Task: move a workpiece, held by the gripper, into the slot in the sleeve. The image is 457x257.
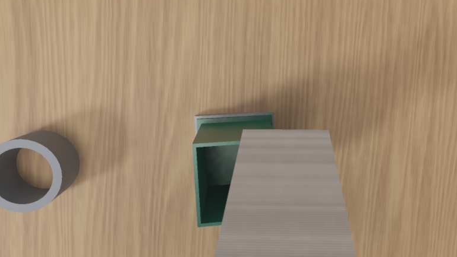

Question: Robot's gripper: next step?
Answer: Swing the workpiece's back end 12° right and 16° toward the camera, pivoting on its tip. Move the workpiece 17.3 mm left and 4.9 mm away from the camera. Then guide it straight in.
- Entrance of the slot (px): [238, 182]
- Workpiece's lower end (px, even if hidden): [285, 163]
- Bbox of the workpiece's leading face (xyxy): [246, 130, 325, 194]
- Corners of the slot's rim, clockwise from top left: [195, 147], [275, 141], [278, 216], [200, 223]
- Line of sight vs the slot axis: 20°
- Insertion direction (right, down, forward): [-0.12, -0.11, 0.99]
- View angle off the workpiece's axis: 35°
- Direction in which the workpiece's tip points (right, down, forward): [0.03, -0.41, 0.91]
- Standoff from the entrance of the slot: 8.1 mm
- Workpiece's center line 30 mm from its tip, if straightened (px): [303, 198]
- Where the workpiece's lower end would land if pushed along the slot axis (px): [282, 156]
